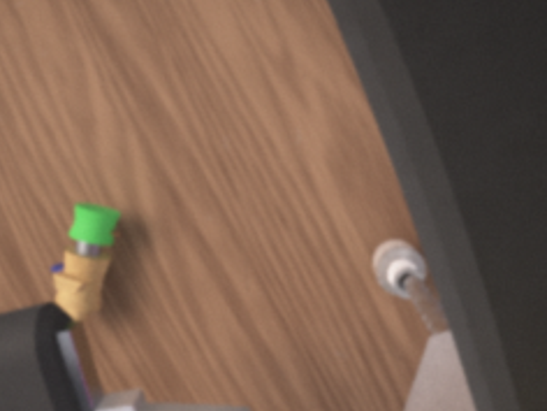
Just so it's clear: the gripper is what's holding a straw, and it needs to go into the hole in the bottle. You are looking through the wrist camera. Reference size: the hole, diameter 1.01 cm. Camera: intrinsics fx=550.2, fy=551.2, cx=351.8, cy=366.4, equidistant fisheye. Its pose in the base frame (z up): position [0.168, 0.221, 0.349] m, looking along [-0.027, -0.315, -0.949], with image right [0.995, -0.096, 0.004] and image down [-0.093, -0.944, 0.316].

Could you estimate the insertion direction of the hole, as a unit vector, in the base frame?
[0.00, 0.00, -1.00]

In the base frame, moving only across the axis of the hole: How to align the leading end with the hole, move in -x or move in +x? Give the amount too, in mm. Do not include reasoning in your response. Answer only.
1.5 mm -x

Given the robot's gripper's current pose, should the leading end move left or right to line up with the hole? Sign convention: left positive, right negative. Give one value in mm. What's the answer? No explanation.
+1.4

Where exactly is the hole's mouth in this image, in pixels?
[408, 282]

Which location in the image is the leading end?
[413, 284]

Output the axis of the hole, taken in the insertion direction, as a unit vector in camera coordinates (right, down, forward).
[0.00, -0.32, 0.95]

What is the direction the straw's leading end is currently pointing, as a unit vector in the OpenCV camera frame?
[-0.01, -0.31, 0.95]

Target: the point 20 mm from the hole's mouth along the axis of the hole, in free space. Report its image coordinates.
[412, 290]

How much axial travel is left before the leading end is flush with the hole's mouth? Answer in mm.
Unclear from nearly end-on: probably 0 to 16 mm. A side view would help.

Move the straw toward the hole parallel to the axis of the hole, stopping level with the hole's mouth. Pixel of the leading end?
[411, 280]

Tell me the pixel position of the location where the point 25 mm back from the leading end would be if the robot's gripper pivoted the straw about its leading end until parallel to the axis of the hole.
[419, 294]
